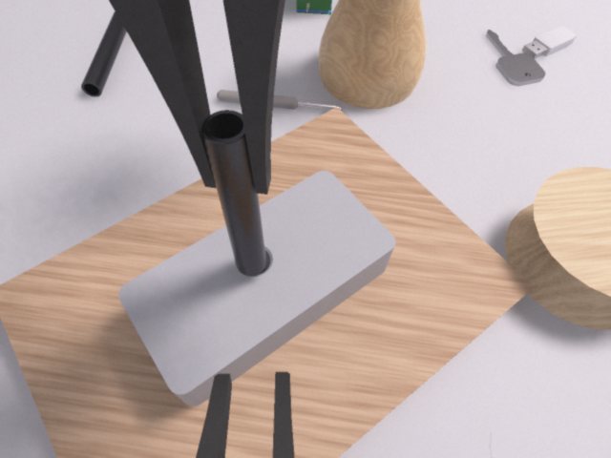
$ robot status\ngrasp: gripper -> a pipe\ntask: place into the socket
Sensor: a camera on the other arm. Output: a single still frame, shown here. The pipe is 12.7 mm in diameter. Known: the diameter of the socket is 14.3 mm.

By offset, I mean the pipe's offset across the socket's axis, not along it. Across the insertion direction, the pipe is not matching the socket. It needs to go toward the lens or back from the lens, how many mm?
Back from the lens, 3.6 mm.

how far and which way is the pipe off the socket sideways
1.4 mm left

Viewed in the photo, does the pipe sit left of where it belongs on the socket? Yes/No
Yes

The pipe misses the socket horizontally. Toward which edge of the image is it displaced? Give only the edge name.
left
